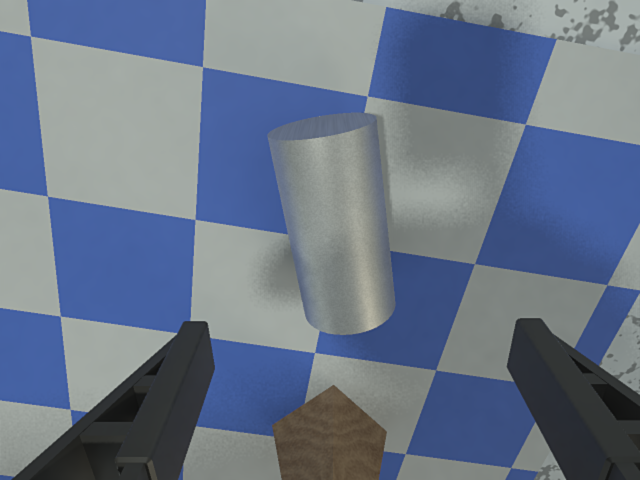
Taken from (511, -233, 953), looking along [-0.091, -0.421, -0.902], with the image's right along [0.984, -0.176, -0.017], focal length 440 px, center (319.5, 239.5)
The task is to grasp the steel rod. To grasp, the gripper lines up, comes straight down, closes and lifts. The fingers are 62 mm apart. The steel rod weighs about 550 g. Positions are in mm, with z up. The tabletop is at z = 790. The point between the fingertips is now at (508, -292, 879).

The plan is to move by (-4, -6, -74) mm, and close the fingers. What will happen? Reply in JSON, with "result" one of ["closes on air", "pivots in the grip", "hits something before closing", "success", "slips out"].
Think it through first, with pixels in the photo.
Open fingertips: (255, 230) and (424, 228)
Their height above the table: 15 mm
Way in: clear.
The fingers overlap it by 21 mm from their tips.
Width at the pads: 36 mm
Once gripped, the pads press on it about 5° from head-on.
Weight: about 550 g
Center of mass: (336, 224), 3 mm horizontally from the middle of where it's gripped
The pads can hold that.
Answer: {"result": "success"}

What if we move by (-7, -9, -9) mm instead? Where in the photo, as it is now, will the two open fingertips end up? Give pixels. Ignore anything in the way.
(205, 352) and (466, 350)

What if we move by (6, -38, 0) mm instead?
(280, 463) and (536, 463)
